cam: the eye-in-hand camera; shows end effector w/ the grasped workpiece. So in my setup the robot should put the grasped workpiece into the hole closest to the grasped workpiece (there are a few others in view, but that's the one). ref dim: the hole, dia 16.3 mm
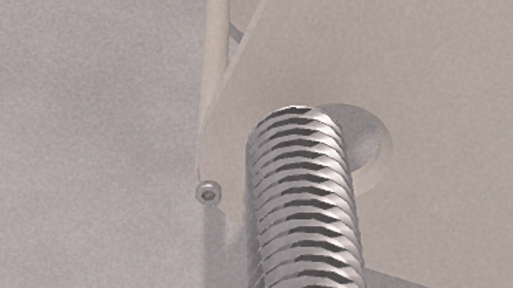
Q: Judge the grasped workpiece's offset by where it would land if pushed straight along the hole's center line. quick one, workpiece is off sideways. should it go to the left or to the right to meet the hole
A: to the right
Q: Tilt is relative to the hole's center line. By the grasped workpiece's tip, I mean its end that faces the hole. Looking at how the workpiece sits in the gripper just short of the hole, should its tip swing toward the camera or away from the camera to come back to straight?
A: Its tip should swing 4° toward the camera.
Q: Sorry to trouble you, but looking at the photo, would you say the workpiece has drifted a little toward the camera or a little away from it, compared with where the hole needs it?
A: toward
